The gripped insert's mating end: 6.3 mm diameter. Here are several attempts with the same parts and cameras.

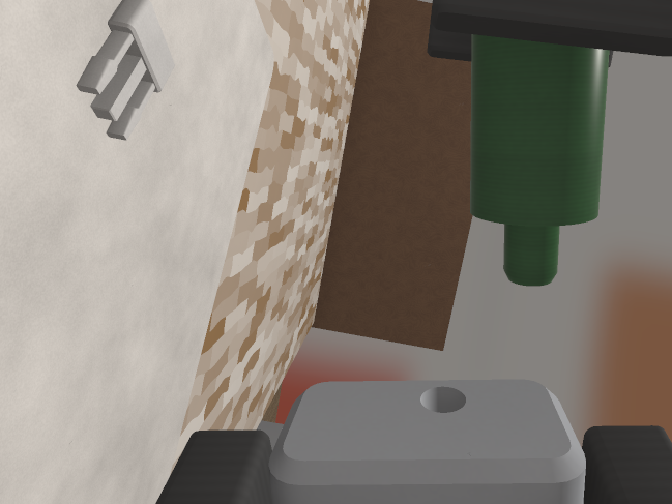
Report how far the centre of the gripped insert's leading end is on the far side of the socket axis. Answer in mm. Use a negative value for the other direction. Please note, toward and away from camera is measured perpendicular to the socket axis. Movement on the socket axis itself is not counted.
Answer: -5
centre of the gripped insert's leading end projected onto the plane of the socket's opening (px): [524, 425]
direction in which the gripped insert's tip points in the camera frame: [0.02, 0.97, 0.24]

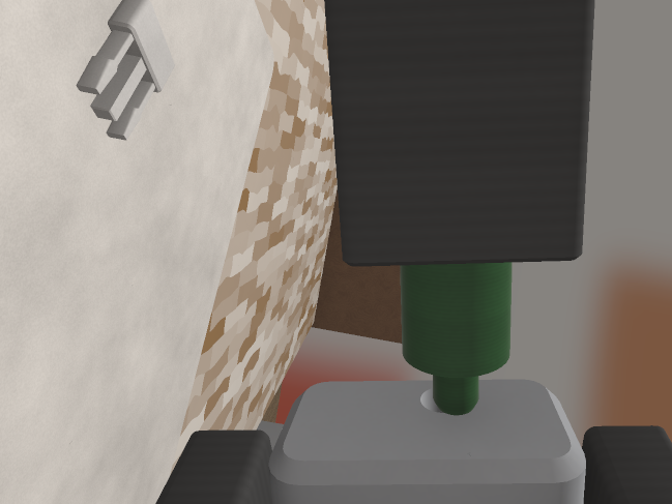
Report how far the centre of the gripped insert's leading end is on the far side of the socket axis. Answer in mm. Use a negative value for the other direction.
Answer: -2
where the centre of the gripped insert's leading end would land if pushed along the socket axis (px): [455, 406]
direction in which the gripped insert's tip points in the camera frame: [0.02, 0.97, 0.23]

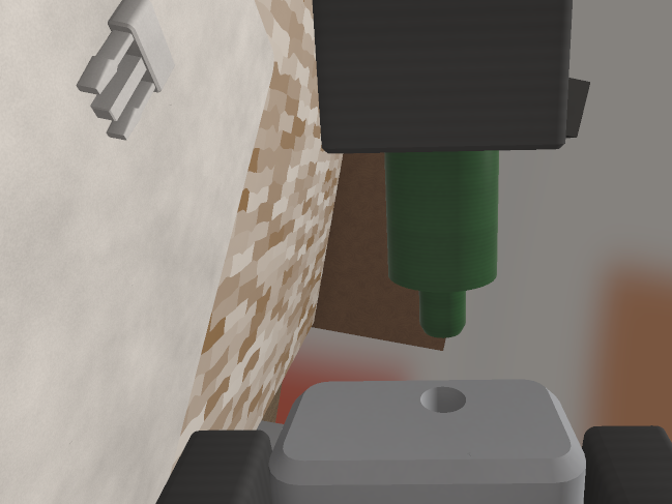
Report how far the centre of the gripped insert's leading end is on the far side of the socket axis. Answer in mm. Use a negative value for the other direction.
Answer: 0
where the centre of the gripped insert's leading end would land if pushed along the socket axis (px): [443, 399]
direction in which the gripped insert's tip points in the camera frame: [0.02, 0.97, 0.24]
